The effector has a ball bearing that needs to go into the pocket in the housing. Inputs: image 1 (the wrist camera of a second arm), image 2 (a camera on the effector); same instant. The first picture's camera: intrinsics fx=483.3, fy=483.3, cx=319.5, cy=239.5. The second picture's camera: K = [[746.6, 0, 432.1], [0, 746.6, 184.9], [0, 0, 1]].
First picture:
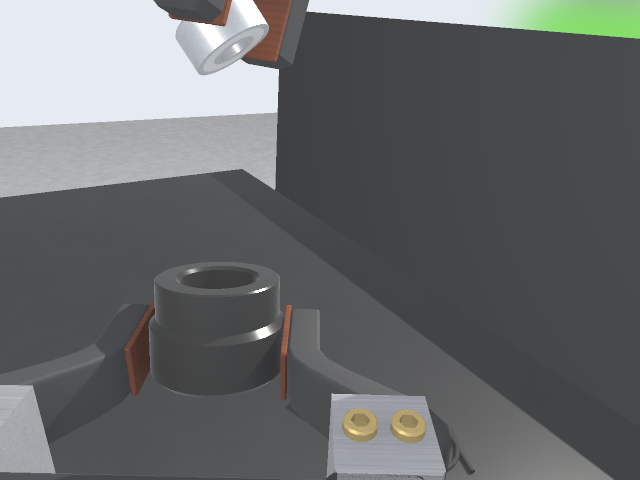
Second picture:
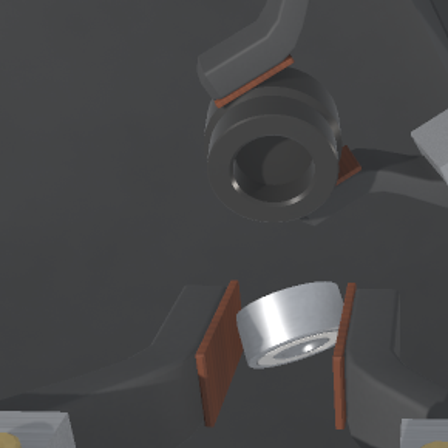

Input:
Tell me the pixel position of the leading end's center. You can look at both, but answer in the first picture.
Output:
(233, 50)
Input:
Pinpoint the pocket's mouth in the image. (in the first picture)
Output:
(218, 276)
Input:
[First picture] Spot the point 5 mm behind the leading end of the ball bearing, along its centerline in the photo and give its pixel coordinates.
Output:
(220, 29)
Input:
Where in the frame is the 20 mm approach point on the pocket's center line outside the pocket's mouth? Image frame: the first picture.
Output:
(217, 194)
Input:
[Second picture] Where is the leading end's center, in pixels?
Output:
(287, 303)
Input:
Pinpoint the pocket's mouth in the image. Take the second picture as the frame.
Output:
(274, 171)
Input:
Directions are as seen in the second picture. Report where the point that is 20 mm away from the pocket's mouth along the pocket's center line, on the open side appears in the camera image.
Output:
(274, 224)
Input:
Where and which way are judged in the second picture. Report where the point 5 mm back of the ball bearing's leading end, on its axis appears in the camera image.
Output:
(295, 330)
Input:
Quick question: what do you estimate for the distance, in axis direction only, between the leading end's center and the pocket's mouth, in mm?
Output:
51.2 mm
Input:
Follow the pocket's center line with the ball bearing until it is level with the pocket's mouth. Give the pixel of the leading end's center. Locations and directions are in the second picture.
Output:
(284, 147)
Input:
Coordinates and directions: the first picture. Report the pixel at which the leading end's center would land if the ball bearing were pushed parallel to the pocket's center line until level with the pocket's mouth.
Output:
(233, 283)
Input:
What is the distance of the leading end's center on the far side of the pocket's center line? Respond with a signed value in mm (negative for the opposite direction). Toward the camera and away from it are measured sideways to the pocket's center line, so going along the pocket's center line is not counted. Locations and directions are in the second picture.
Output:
-6.7
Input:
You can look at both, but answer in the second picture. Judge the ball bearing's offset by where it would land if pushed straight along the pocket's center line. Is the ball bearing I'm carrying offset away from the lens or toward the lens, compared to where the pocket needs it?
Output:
It's offset toward the lens.
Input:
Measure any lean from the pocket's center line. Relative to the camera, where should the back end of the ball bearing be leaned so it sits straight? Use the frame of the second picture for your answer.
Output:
Toward the camera
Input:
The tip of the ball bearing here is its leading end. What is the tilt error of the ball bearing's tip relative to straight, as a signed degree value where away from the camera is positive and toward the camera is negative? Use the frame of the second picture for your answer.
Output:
-32°
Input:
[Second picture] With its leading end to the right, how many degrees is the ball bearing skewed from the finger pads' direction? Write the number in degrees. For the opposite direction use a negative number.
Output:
-21
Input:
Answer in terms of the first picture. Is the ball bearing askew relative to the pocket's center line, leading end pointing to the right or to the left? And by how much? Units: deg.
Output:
right, 34°
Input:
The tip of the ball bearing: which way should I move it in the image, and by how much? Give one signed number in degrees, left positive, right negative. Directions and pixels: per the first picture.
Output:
34°
